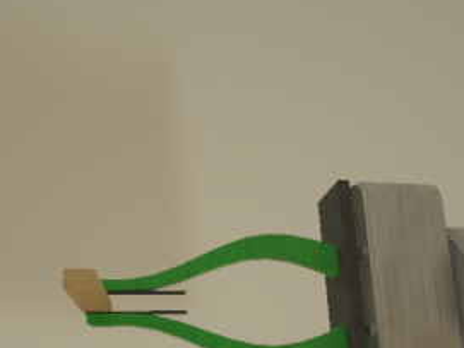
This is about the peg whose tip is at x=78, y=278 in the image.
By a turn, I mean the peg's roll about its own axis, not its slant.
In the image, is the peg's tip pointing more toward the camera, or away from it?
toward
